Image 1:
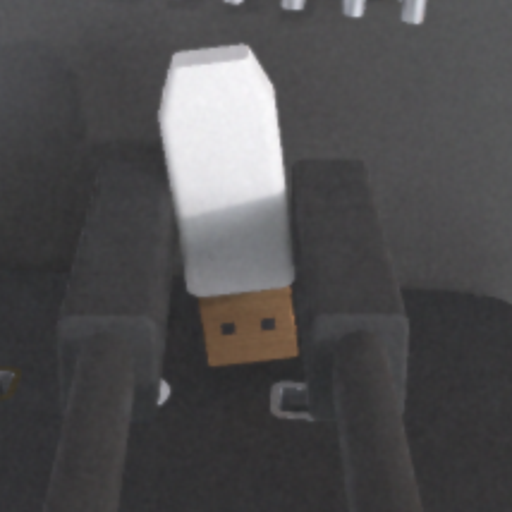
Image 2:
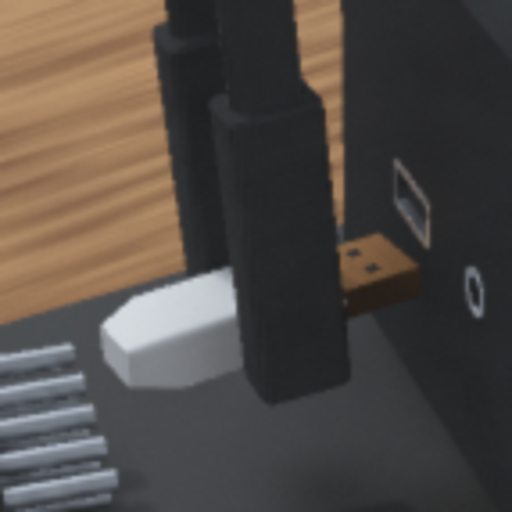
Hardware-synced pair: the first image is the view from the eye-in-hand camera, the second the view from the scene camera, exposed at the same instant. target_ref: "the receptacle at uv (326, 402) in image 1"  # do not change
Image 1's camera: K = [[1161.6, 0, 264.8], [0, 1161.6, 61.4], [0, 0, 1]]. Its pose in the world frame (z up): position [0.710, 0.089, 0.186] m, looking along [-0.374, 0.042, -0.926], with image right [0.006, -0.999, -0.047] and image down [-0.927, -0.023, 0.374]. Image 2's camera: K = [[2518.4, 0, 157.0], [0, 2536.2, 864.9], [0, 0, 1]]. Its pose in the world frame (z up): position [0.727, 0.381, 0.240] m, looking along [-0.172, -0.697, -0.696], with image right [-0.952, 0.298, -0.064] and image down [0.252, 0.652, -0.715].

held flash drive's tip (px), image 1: (253, 352)
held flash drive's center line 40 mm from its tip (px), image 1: (213, 79)
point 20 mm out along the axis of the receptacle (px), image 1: (334, 274)
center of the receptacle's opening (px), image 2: (411, 203)
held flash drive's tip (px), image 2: (400, 263)
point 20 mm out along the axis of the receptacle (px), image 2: (275, 231)
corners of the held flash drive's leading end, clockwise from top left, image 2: (379, 232), (421, 266), (422, 296), (380, 261)
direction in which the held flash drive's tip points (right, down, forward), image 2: [0.91, -0.34, 0.25]
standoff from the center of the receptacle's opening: 5.3 mm
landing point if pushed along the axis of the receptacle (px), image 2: (436, 256)
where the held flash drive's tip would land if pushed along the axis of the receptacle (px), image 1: (252, 384)
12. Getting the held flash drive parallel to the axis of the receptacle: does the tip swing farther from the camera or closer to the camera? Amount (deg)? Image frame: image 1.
farther, 1 degree
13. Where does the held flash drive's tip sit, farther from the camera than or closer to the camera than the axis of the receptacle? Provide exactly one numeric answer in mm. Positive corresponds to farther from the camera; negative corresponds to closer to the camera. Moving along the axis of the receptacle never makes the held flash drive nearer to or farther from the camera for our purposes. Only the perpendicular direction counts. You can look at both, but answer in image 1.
2.7
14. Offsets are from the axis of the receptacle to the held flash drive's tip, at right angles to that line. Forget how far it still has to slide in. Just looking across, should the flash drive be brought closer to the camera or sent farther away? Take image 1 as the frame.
closer
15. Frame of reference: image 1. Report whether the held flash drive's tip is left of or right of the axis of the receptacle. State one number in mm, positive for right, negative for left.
-10.2
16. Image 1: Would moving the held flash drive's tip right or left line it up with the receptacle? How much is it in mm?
right, 10.2 mm
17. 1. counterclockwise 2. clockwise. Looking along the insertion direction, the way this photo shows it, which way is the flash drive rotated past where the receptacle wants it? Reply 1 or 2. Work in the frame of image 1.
1
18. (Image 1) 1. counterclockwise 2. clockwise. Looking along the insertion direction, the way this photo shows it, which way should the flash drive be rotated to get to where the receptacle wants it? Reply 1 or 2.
2
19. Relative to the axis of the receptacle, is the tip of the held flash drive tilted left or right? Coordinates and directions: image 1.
right
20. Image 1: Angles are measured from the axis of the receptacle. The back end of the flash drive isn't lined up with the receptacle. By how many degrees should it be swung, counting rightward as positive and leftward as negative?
+9°
